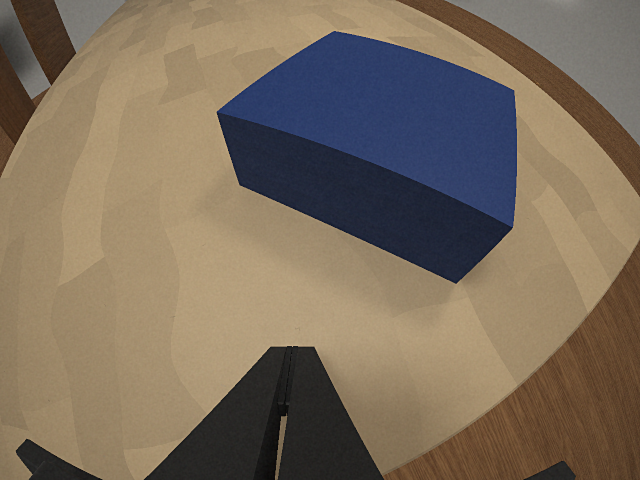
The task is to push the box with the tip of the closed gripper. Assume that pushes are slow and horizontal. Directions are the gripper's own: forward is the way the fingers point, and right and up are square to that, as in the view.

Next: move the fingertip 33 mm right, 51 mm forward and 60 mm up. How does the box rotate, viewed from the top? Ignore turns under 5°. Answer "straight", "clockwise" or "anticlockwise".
straight

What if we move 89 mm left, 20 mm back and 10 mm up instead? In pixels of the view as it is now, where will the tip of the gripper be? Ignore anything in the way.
(72, 333)

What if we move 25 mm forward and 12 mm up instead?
(295, 299)

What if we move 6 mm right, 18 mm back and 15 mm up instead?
(305, 343)
